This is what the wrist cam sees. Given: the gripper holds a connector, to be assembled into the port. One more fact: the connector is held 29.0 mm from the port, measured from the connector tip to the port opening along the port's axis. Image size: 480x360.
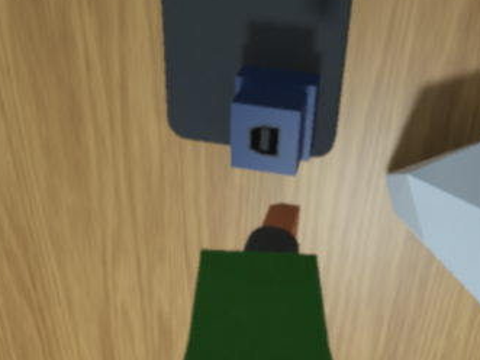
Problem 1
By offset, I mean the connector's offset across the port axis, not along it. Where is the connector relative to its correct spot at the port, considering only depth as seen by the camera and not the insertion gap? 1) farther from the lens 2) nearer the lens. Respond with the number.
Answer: 1

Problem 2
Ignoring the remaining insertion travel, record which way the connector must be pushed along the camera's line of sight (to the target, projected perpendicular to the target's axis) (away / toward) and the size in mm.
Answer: Toward, 1 mm

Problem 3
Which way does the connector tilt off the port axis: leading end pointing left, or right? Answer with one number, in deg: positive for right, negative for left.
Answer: +1
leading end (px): x=284, y=216
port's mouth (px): x=264, y=140
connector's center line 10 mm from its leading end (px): x=275, y=239
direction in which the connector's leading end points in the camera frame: [0.20, -0.57, 0.80]
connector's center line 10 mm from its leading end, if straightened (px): x=276, y=240
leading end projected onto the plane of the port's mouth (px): x=303, y=159
